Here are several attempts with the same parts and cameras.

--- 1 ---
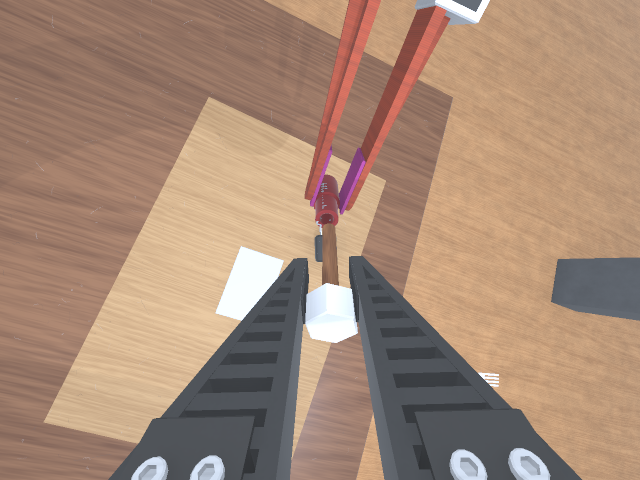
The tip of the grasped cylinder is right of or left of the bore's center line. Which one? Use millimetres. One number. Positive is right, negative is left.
0.8
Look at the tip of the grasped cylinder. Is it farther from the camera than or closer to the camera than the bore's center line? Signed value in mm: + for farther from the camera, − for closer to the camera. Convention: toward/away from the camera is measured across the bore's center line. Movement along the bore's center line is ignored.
-3.5
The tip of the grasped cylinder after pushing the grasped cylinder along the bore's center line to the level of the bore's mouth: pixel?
[328, 214]
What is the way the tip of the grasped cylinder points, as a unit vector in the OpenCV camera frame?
[0.00, -0.63, 0.78]

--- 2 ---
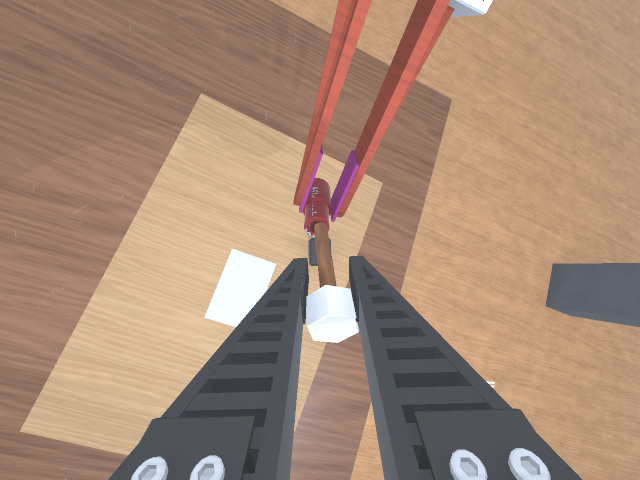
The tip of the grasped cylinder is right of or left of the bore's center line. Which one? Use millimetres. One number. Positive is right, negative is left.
1.7
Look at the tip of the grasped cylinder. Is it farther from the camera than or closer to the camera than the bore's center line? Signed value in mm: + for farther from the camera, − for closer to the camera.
-1.2
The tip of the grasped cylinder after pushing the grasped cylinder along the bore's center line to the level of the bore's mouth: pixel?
[320, 226]
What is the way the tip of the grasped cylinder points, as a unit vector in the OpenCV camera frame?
[-0.09, -0.65, 0.76]

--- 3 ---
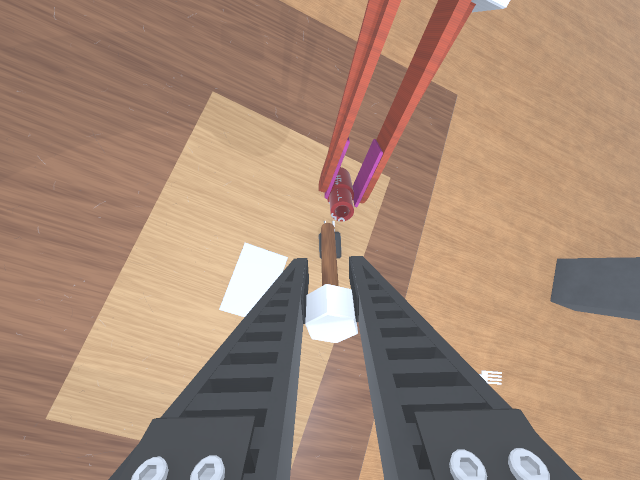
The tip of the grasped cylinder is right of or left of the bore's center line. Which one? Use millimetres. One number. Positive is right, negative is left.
-7.4
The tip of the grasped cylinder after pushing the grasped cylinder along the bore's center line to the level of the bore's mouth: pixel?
[327, 212]
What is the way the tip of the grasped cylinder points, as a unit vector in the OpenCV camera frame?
[-0.01, -0.64, 0.77]

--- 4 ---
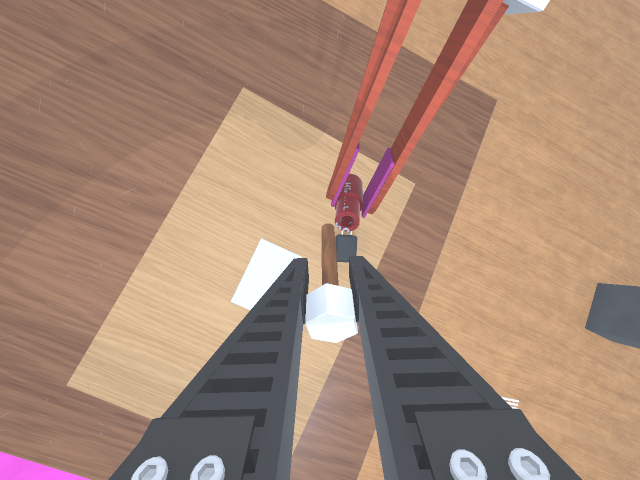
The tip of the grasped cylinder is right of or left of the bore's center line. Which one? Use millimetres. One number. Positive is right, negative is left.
-8.6
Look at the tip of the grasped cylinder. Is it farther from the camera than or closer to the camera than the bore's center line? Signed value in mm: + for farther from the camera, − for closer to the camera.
0.5
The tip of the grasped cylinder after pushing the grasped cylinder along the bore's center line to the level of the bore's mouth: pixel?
[328, 221]
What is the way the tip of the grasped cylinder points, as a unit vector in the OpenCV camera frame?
[-0.01, -0.63, 0.78]

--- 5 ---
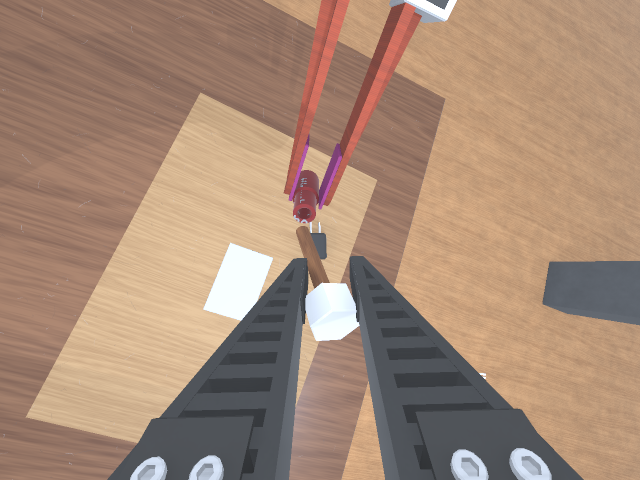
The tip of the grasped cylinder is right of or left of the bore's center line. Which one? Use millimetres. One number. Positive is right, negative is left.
-0.5
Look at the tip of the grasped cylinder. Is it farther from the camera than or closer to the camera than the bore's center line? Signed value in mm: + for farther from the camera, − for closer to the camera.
-1.3
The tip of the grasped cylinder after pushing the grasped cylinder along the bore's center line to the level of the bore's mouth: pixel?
[303, 212]
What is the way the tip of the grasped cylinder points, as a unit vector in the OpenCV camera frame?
[-0.27, -0.59, 0.76]

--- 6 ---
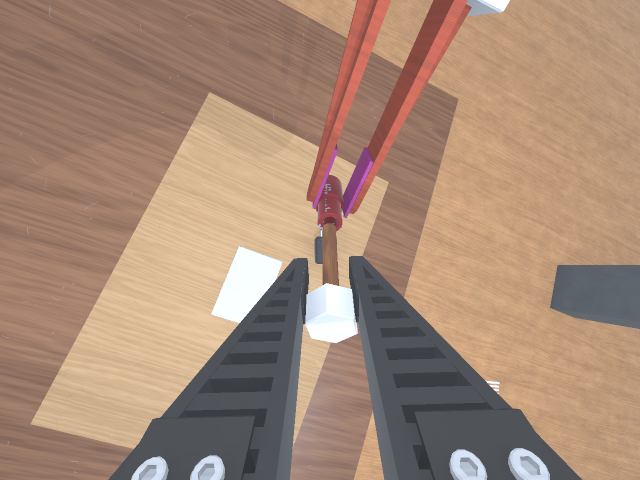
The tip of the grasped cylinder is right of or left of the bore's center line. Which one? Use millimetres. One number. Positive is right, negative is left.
-0.4
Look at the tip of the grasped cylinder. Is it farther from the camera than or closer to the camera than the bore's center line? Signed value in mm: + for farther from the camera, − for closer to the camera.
0.0
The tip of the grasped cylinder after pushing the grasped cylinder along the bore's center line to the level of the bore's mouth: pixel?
[329, 223]
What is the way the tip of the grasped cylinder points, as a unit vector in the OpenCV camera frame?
[0.00, -0.63, 0.78]
